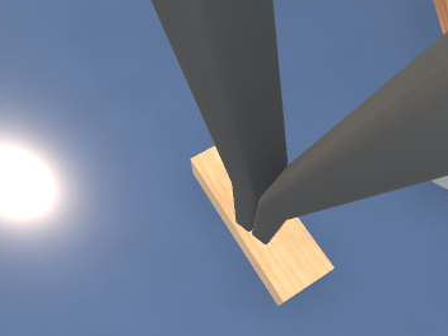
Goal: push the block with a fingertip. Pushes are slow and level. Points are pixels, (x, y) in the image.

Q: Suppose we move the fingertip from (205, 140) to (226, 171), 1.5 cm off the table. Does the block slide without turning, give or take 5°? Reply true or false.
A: true
